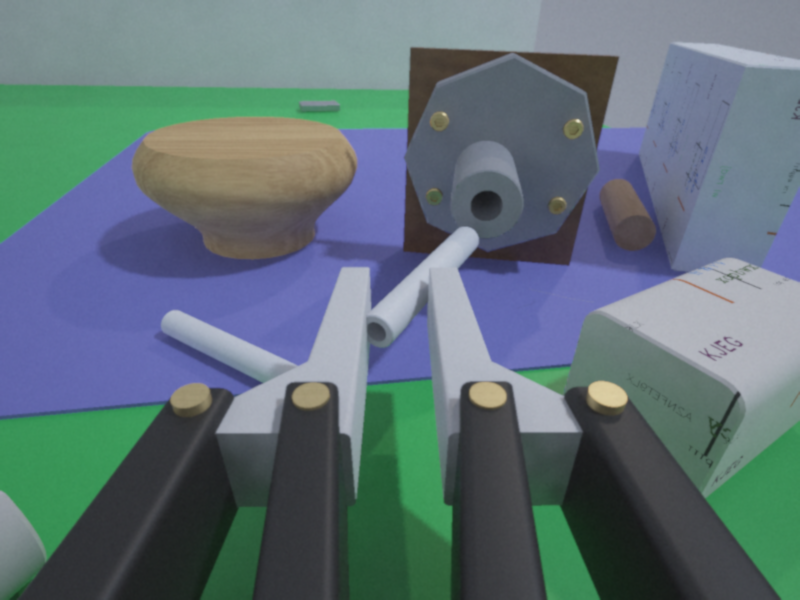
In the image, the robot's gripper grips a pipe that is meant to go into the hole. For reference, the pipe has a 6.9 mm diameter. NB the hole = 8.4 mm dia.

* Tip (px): (466, 239)
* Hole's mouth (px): (486, 206)
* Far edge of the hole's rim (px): (486, 221)
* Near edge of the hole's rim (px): (486, 190)
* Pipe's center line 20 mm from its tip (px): (437, 269)
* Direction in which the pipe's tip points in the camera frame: [0.44, -0.44, 0.78]
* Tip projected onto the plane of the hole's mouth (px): (466, 234)
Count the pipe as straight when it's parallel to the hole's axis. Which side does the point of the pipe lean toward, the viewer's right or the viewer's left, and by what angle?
The viewer's right, 18°
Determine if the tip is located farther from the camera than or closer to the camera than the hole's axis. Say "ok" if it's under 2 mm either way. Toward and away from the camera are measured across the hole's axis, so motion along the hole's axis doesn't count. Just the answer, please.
Farther
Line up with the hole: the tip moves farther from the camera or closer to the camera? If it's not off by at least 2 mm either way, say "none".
Closer
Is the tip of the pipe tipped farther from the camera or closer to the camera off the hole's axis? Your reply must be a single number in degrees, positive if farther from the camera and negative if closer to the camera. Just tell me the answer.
+3
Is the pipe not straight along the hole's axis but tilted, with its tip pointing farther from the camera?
Yes
